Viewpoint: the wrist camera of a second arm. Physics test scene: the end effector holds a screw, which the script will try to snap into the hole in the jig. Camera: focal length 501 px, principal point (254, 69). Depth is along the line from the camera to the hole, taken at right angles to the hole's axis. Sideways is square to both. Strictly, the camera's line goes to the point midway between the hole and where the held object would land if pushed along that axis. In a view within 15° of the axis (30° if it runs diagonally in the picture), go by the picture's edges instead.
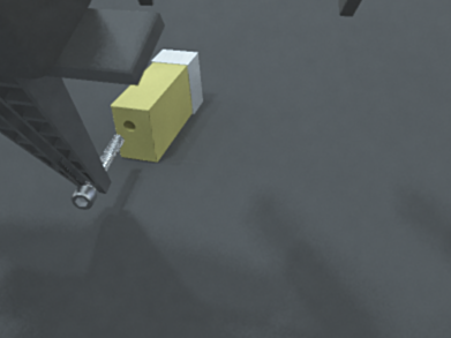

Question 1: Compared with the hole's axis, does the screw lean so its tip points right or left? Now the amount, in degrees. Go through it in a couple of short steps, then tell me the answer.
Tip at (118, 139)
30 mm back along its center line: (94, 179)
If it were straight, that would be at (84, 178)
The difference has a component of 8.5 px right
At about 2.29 px/mm, that's 8.5 / 2.29 = 3.7 mm
Its tail end leans asin(3.7 / 30) = 7° that way, so its tip points left
Answer: 7 degrees left
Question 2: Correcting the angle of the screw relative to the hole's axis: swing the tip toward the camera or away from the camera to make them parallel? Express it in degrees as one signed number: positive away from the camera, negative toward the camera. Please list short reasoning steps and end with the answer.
If it were straight, the screw would be seen about 47° from end-on
It's seen about 41° from end-on
Its tail end leans 47 - 41 = 6° toward the camera, so its tip points away from the camera
Answer: -6
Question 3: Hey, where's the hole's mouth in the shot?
(129, 126)
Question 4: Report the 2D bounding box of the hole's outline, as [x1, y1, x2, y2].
[123, 120, 135, 131]
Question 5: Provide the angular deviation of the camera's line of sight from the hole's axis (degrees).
45
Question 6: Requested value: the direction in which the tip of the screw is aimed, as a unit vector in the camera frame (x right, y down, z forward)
[0.11, -0.46, 0.88]
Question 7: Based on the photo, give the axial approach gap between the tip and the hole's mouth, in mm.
11.8
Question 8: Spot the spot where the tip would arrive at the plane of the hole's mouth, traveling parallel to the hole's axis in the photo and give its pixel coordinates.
(130, 125)
